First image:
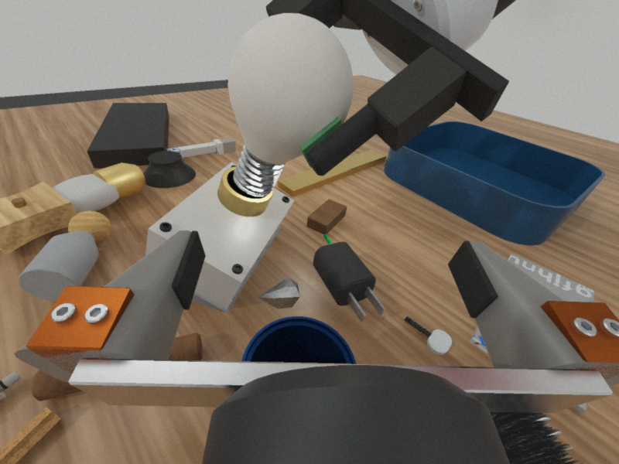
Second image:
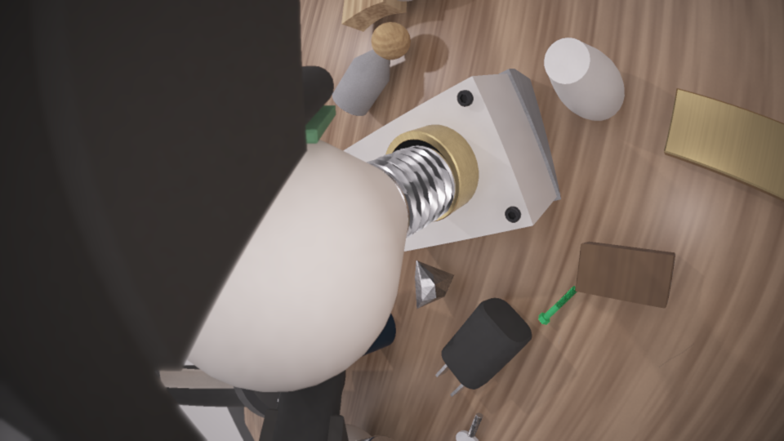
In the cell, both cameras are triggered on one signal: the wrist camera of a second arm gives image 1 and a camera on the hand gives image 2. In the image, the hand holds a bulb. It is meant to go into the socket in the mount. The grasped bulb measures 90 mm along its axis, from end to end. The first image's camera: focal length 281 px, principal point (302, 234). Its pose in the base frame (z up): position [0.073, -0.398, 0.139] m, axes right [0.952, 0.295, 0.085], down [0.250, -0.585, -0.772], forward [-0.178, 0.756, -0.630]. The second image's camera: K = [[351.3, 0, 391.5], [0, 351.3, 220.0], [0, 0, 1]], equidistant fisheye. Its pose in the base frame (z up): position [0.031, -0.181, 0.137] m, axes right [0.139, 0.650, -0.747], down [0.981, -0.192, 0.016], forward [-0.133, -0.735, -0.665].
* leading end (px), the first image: (252, 183)
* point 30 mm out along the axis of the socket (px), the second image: (355, 209)
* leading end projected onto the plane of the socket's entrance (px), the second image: (425, 181)
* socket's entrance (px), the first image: (248, 183)
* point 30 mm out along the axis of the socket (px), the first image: (265, 142)
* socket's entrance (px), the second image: (418, 178)
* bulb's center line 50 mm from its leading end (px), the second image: (305, 242)
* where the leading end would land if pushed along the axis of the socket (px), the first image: (252, 183)
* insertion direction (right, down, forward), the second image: [0.64, -0.37, 0.67]
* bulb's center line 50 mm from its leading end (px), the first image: (283, 110)
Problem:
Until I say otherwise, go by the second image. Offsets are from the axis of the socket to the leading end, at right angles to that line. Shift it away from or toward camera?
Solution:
Away
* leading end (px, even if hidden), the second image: (424, 181)
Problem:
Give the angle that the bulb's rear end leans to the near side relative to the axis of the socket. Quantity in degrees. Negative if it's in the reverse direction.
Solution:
0
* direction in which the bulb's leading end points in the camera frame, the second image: [0.64, -0.37, 0.67]
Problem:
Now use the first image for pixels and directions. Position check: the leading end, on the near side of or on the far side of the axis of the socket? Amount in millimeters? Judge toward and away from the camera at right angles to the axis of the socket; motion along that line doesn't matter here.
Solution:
far side, 1.6 mm
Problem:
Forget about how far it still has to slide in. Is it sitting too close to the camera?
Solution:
No
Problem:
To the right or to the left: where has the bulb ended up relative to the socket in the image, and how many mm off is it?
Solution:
To the right, 2.1 mm
